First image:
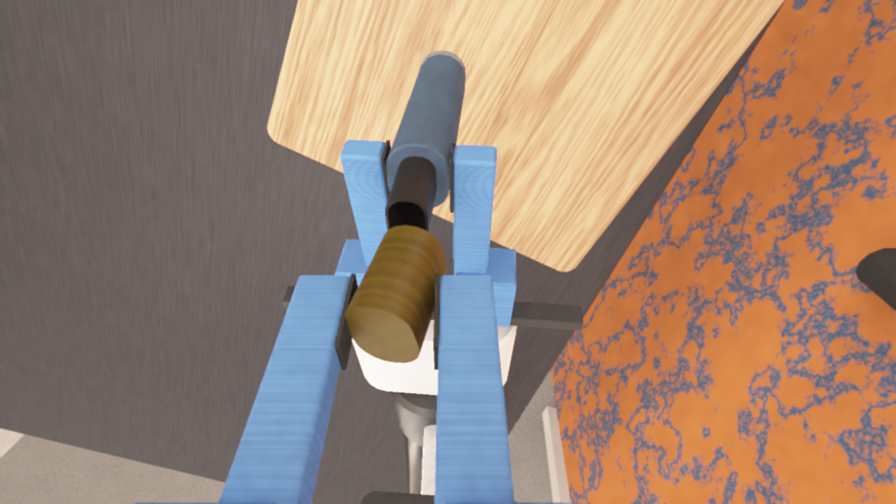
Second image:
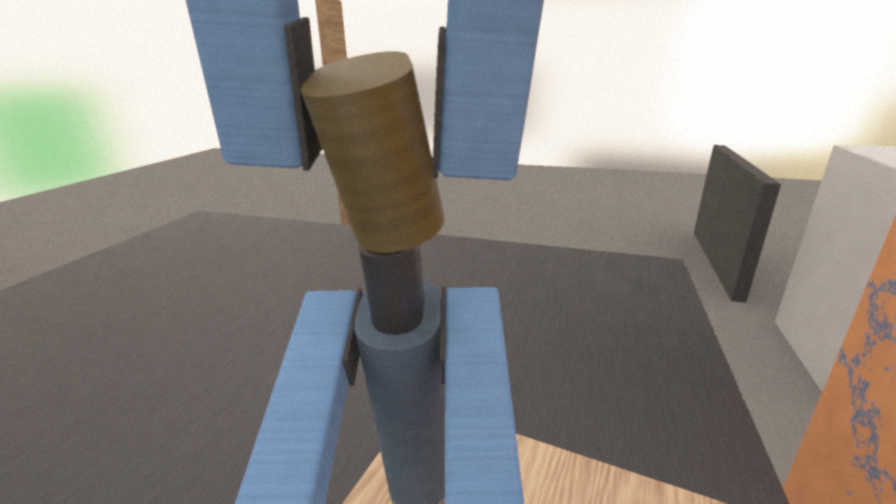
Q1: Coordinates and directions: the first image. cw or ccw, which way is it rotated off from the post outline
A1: ccw
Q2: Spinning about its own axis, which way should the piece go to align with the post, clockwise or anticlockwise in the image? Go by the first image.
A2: It should go clockwise.
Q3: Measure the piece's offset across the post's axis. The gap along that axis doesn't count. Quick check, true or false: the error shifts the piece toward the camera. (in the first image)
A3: False
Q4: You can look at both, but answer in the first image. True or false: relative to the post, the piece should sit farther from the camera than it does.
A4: False
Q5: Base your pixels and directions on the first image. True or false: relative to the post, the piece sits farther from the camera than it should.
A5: True
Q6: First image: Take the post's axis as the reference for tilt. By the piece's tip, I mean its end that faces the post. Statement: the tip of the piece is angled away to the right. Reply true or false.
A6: true
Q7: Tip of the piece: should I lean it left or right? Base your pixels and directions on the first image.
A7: Left.
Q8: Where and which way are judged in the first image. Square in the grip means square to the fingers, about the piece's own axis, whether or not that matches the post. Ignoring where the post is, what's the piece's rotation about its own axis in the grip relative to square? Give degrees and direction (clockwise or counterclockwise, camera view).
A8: 10° counterclockwise
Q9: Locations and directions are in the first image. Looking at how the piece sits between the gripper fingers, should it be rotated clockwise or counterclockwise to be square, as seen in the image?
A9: Clockwise
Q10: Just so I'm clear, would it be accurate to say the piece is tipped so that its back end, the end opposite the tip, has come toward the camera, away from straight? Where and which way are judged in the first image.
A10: No
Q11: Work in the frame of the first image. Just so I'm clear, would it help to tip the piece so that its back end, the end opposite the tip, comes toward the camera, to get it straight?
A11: Yes
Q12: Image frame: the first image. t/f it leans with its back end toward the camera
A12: false
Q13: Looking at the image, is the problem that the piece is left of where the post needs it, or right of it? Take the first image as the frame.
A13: It's right of it.
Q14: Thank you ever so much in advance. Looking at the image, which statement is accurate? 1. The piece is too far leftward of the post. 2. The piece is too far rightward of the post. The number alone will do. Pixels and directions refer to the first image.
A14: 2
